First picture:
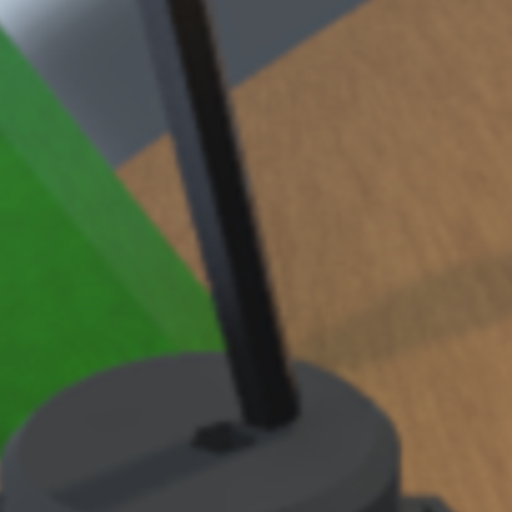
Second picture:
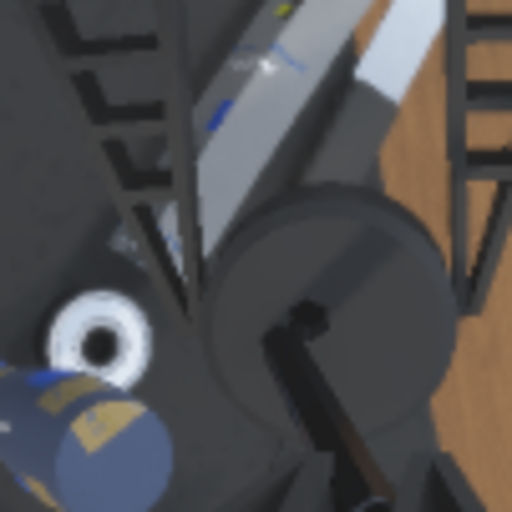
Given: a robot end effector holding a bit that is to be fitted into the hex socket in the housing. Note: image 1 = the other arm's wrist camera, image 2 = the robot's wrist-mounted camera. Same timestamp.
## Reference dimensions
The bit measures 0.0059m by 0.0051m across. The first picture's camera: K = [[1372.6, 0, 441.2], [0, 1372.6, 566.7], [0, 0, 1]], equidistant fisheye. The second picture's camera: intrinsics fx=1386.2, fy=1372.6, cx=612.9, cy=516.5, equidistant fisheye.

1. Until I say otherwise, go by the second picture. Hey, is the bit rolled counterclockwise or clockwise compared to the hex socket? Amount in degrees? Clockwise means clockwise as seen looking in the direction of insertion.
Can't tell exactly from this view: somewhere between 12.0° clockwise and 19.0° counterclockwise. I'd look again from closer, or from another side.

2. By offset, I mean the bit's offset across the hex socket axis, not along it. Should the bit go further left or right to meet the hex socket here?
right

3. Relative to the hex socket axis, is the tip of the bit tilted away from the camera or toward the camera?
away

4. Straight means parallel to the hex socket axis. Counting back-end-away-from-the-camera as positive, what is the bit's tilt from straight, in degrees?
-6.5 degrees

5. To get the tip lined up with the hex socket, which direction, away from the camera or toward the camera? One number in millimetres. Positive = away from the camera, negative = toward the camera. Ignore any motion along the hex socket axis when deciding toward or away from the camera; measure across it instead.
-3.7

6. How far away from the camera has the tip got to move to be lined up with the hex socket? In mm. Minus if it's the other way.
-3.7

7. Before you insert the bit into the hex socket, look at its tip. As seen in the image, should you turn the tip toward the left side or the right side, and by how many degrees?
The right side, 8.2 degrees
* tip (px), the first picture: (274, 416)
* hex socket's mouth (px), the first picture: (224, 437)
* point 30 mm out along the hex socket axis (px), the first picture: (207, 114)
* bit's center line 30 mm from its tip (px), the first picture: (200, 111)
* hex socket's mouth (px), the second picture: (307, 320)
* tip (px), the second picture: (279, 343)
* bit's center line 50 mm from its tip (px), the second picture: (329, 437)
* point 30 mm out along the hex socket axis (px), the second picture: (300, 389)
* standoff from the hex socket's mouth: 0.6 mm
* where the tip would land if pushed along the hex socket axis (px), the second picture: (280, 342)
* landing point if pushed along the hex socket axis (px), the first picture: (274, 422)
